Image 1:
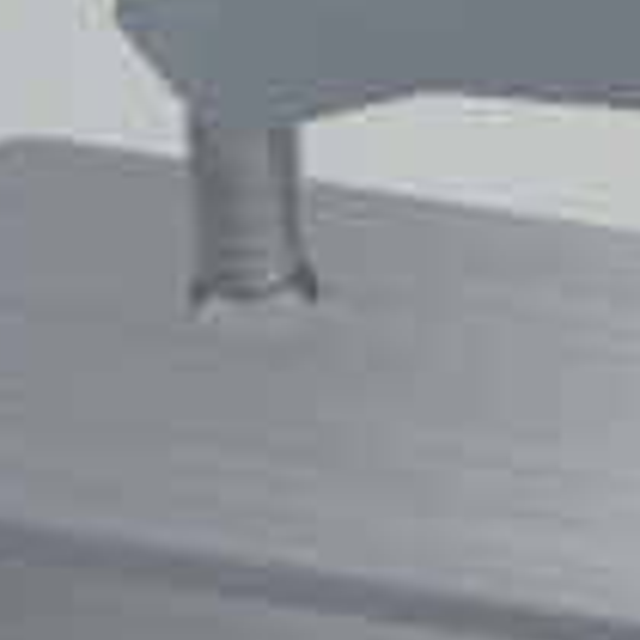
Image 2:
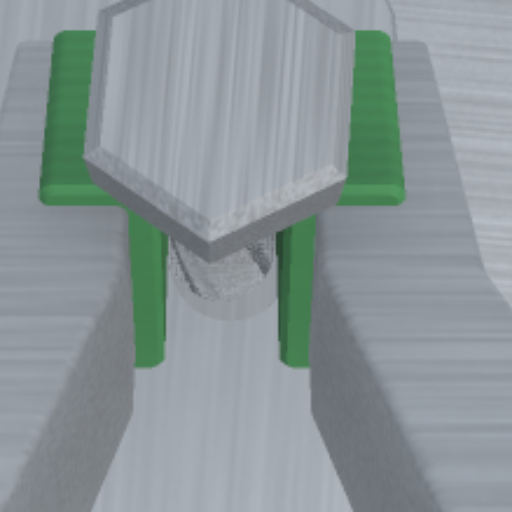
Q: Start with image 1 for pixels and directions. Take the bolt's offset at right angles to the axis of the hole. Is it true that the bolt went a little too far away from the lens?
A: No
